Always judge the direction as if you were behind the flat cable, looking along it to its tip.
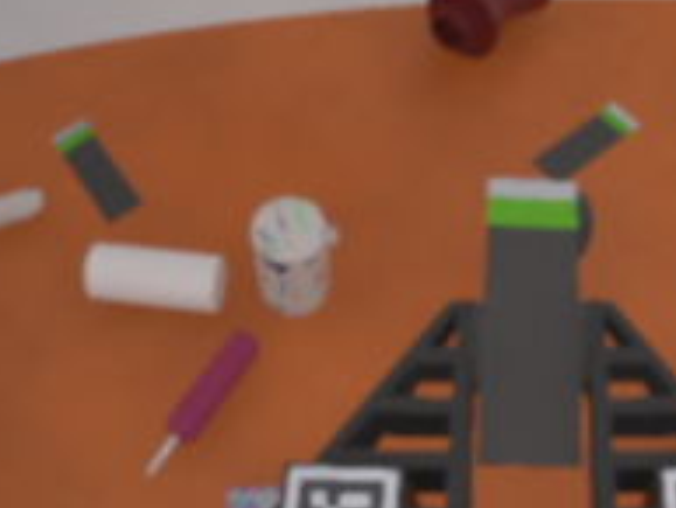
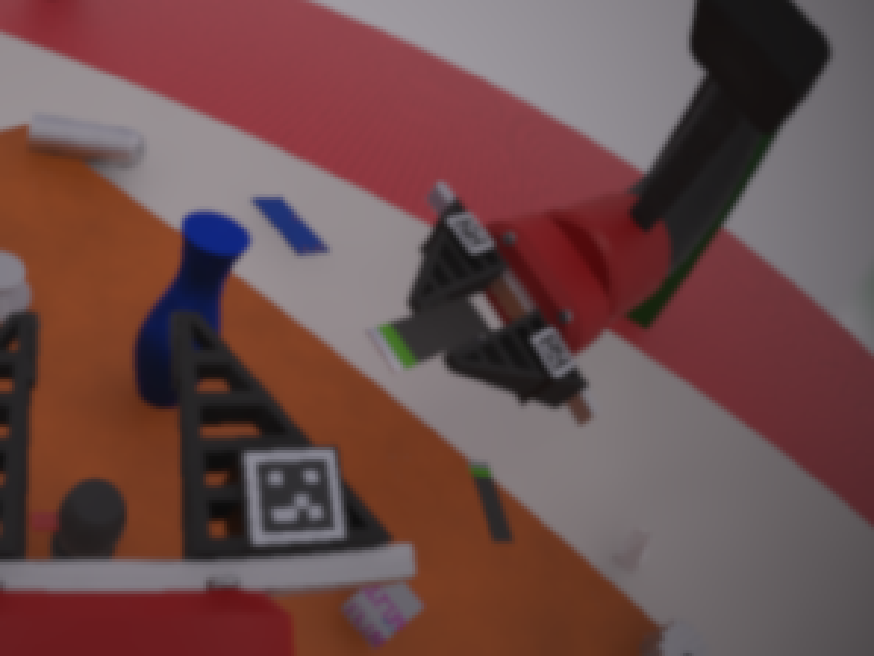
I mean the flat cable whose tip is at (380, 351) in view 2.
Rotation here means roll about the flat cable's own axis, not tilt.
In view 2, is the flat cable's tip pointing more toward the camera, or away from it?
Toward
